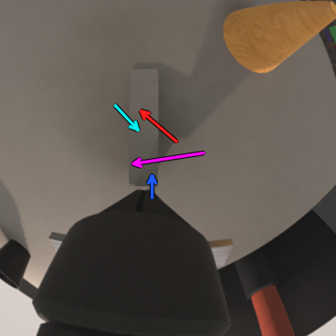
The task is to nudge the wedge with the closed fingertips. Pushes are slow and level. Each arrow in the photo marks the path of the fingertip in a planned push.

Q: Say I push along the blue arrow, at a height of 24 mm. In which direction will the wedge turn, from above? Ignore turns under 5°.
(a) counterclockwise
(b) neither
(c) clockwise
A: b
